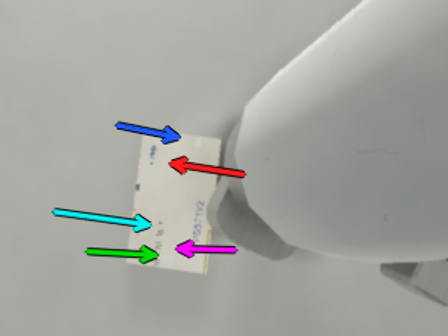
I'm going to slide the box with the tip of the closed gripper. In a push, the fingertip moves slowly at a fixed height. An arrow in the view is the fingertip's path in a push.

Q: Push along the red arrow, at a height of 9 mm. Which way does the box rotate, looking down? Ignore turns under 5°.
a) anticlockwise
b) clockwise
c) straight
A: a
